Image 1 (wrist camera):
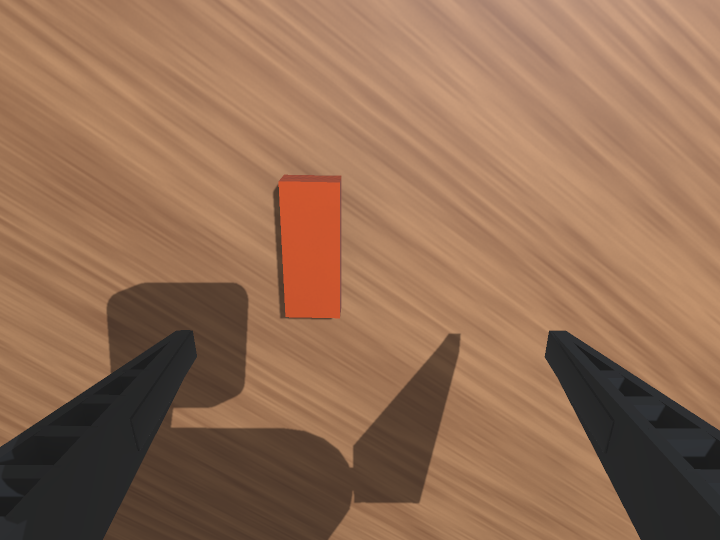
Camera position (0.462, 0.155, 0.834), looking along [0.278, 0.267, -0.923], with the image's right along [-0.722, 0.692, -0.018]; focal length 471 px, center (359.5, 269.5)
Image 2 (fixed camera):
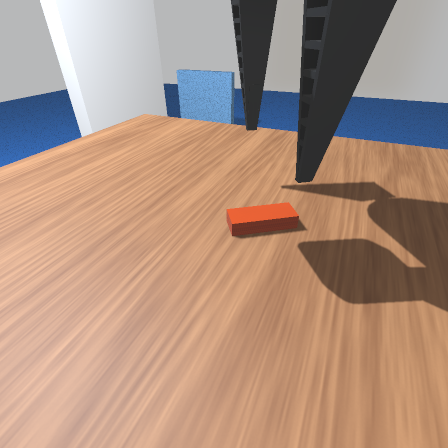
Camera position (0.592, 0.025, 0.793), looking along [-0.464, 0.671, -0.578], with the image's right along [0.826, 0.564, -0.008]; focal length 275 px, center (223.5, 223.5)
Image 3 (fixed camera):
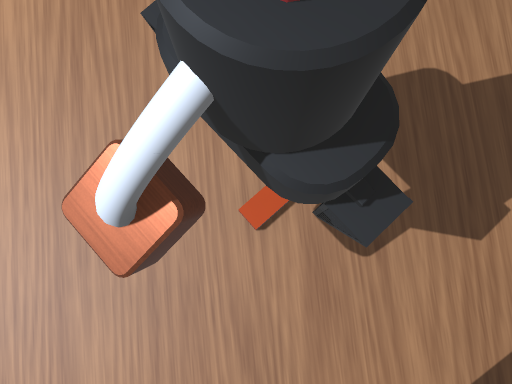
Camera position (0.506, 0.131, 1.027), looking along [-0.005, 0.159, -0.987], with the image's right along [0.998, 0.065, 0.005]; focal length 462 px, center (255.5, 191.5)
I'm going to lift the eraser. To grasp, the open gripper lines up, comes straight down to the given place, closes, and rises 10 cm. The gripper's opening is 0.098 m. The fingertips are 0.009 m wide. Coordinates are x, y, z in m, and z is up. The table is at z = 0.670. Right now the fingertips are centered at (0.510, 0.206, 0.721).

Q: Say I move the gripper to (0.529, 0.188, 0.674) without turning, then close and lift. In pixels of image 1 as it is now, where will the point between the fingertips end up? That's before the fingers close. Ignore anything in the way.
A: (299, 275)

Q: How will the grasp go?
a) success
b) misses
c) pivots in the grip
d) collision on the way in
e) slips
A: a

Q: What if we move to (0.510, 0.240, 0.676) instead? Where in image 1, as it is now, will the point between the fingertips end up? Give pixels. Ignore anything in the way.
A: (429, 337)

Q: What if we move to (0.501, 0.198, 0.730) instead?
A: (373, 320)
